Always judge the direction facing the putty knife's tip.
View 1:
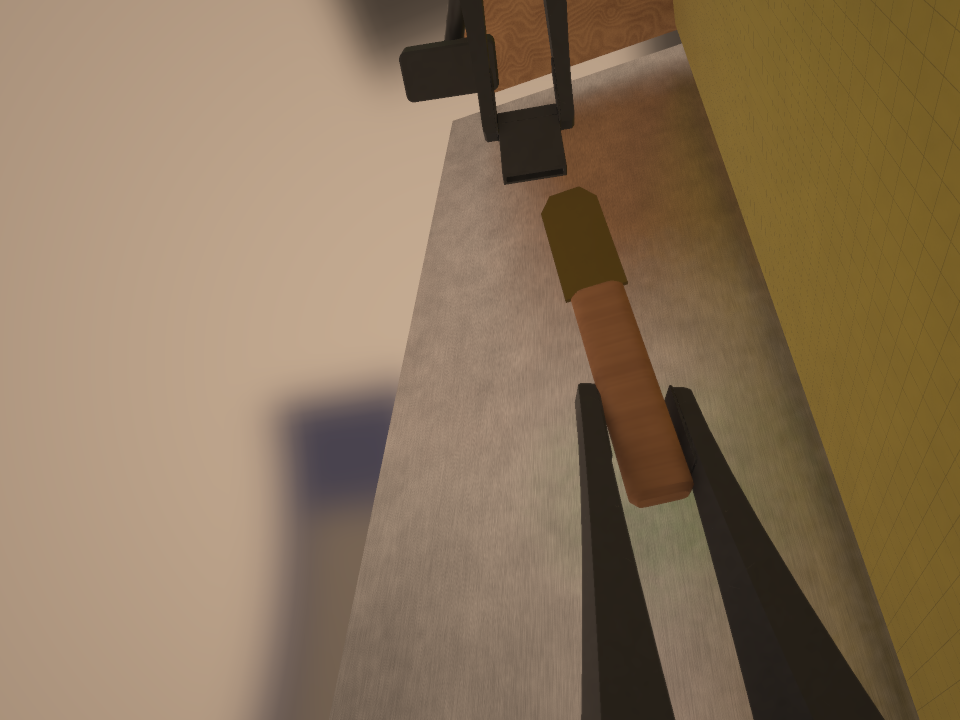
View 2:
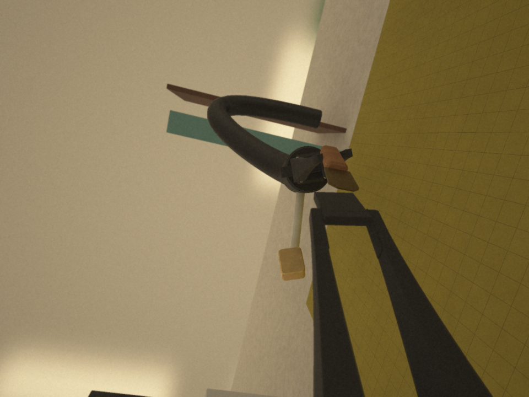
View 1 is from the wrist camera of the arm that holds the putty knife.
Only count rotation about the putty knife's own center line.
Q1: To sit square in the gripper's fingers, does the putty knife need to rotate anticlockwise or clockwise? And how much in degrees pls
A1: 19° anticlockwise
